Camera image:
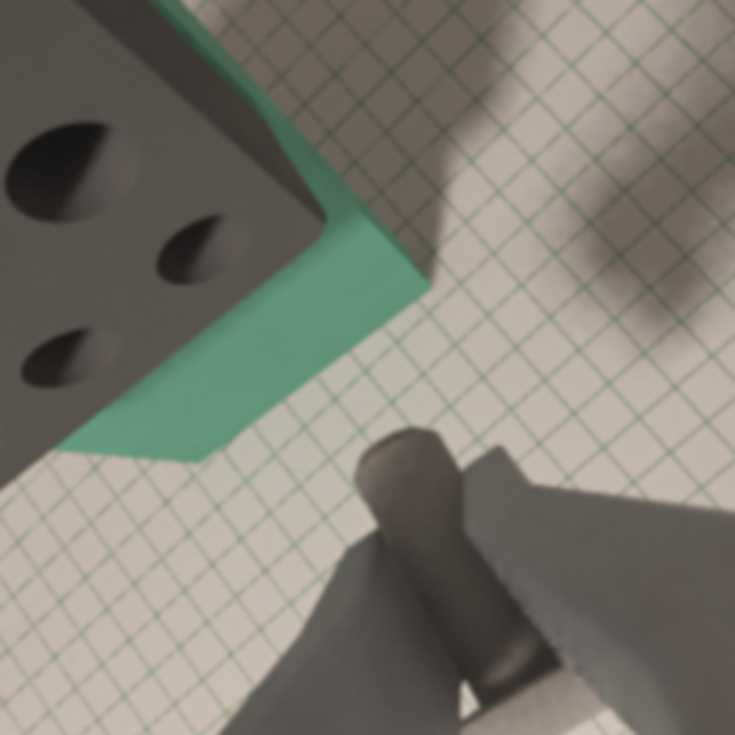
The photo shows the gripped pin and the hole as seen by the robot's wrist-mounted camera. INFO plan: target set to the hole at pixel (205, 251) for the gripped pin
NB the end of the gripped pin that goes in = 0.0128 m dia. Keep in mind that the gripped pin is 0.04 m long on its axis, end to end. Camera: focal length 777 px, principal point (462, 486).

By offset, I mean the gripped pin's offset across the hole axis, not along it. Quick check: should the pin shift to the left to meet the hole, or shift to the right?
It should shift to the left.
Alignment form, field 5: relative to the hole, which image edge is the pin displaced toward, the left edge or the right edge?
Right edge
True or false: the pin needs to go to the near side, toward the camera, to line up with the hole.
False
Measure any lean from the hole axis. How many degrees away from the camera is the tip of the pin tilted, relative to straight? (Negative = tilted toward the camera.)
4.3°
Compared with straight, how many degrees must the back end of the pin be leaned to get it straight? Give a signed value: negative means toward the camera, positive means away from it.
+4.3°
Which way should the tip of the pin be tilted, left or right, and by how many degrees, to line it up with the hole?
Left, 2.8 degrees
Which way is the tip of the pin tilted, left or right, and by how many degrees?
Right, 2.8 degrees
